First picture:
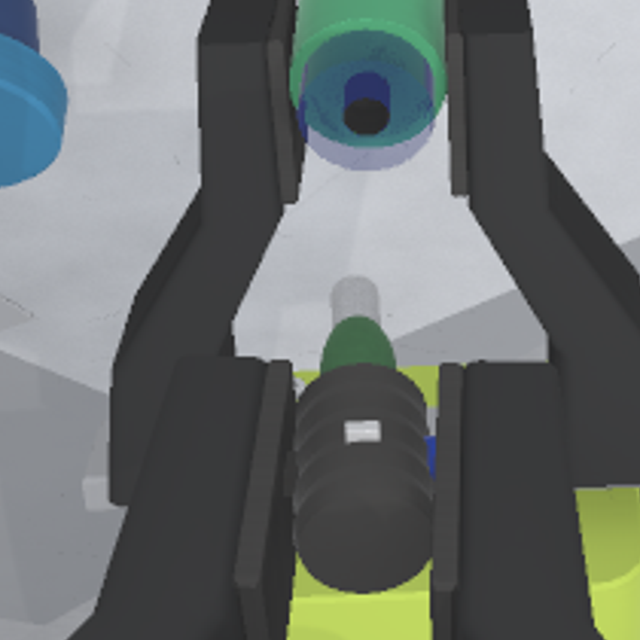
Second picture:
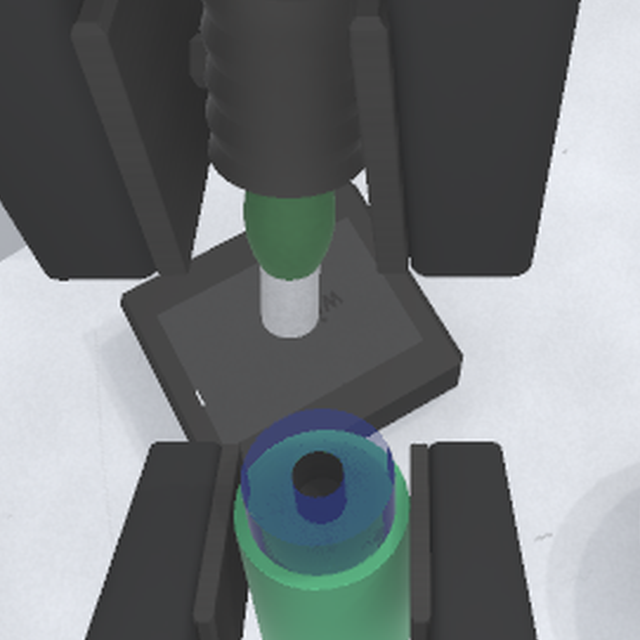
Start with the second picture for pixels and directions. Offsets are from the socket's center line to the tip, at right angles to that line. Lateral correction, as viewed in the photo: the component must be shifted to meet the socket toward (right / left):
Right

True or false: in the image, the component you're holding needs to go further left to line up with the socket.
False

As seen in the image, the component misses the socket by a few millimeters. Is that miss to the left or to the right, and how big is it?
To the left, 1 mm

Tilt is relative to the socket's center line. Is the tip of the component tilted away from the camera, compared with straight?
No

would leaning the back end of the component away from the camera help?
no

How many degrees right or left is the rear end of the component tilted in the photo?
5° right.

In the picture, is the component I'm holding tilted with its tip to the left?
Yes

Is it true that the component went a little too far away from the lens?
No
